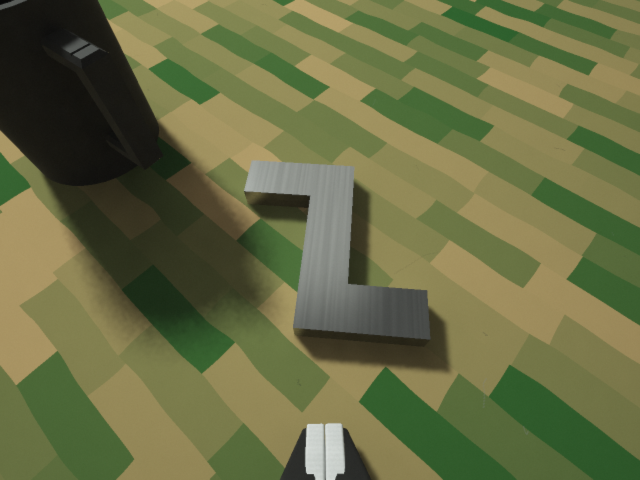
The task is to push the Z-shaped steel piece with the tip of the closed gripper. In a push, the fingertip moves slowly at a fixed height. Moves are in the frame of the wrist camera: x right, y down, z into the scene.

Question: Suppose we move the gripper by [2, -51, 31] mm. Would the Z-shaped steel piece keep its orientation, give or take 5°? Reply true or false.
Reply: true

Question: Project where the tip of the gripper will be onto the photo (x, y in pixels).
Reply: [327, 281]

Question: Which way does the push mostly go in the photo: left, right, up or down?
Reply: up
